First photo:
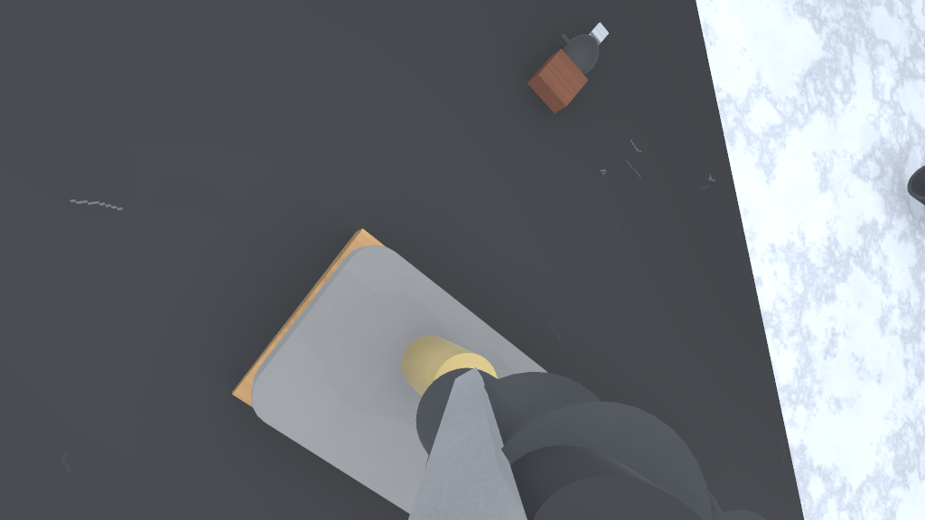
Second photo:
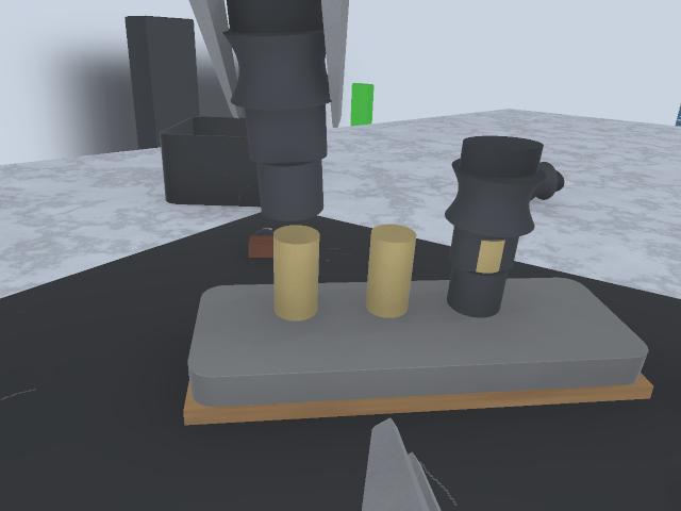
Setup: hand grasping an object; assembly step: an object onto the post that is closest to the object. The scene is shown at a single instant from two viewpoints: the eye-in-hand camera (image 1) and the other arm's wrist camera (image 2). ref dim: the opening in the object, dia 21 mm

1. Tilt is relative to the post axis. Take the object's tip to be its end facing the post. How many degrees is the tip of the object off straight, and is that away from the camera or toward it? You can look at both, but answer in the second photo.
1.8°, away from the camera
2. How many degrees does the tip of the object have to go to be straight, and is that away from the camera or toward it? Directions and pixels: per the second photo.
1.8°, toward the camera
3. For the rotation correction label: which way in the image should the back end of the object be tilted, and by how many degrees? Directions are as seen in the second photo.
Right, 4.0°
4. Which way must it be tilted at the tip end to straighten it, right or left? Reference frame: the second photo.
left
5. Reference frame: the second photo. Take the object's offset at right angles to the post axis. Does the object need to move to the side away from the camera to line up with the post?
Yes
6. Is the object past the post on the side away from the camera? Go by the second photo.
No
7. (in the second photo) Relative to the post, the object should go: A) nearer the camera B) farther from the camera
B
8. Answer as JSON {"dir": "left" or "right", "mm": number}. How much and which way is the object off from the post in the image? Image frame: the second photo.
{"dir": "left", "mm": 1.7}
